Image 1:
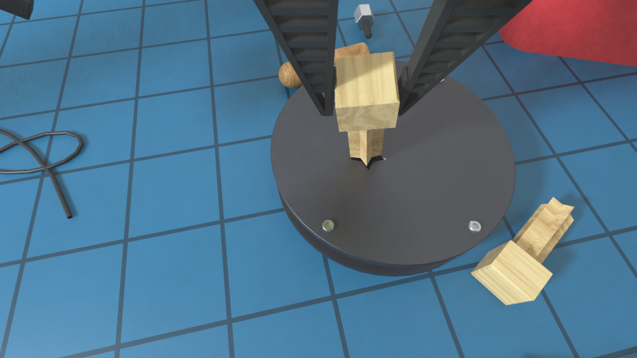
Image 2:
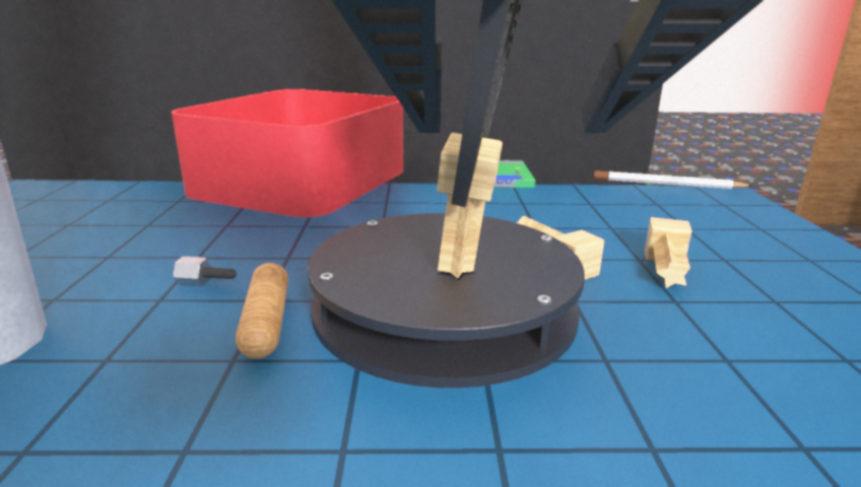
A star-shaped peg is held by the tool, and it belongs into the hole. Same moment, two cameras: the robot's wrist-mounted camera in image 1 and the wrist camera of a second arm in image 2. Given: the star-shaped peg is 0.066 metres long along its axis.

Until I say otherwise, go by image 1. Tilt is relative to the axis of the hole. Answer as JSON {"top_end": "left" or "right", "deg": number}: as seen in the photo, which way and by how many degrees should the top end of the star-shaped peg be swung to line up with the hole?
{"top_end": "right", "deg": 6}
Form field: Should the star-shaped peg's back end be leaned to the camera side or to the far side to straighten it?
The back end should be leaned 9° to the far side.
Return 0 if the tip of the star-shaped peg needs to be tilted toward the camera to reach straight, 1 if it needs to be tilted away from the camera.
0
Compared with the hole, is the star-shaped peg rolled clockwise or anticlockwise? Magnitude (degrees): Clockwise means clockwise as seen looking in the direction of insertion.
0 deg
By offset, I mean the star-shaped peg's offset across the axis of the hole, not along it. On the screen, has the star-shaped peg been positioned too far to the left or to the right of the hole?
It has been positioned too far to the left.
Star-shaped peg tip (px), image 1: (365, 151)
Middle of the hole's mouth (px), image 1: (367, 154)
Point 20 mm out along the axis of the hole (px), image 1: (372, 134)
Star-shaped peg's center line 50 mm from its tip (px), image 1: (365, 101)
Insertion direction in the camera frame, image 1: [0.00, 0.46, 0.89]
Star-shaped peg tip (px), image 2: (454, 267)
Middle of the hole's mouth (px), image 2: (455, 270)
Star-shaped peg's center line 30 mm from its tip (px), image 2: (462, 215)
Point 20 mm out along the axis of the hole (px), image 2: (457, 234)
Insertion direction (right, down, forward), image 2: [-0.02, 0.92, 0.39]
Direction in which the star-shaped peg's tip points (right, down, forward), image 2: [-0.10, 0.84, 0.54]
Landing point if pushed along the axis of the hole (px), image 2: (454, 272)
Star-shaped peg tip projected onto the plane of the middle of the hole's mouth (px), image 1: (364, 153)
